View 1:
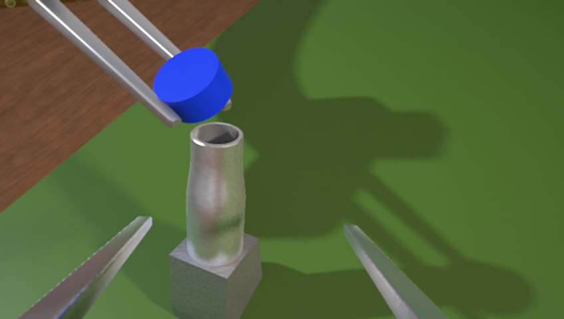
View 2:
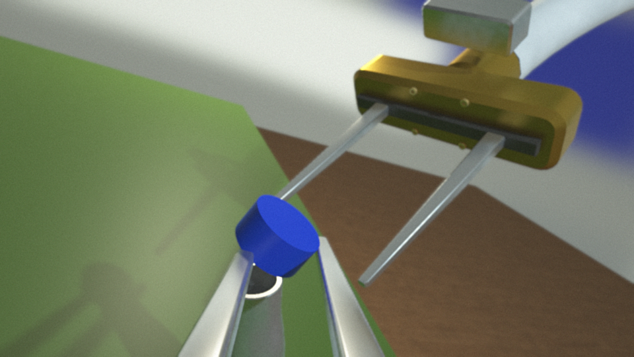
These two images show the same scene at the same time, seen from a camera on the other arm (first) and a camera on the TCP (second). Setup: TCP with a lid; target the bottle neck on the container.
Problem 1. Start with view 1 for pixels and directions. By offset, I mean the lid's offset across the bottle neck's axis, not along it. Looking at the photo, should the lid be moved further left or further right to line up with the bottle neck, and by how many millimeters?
Further right, 6.4 mm
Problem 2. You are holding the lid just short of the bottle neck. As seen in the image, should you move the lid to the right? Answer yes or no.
Yes
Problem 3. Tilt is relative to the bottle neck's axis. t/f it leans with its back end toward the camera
true
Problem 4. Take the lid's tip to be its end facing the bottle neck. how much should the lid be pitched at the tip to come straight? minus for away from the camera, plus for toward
+23°
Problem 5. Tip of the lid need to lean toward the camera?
Yes
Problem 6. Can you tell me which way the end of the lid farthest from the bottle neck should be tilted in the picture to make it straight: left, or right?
Right
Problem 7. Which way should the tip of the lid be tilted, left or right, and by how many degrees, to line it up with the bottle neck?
Left, 26 degrees
